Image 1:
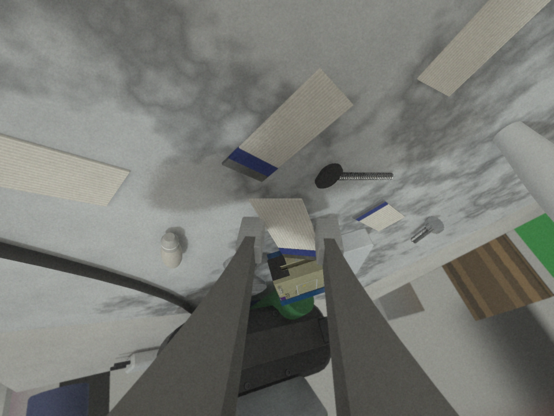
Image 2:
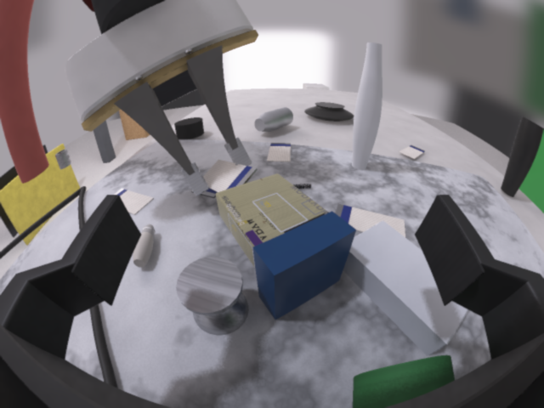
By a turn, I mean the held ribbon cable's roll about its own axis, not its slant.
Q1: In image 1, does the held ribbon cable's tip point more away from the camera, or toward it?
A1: away

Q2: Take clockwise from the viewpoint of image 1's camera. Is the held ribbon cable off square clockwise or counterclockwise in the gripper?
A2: clockwise

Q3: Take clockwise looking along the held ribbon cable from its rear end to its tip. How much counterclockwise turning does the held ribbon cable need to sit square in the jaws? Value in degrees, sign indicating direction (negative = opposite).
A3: +13

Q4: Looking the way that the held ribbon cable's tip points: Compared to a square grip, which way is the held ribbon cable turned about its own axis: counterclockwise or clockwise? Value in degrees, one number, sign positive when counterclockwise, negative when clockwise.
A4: -13
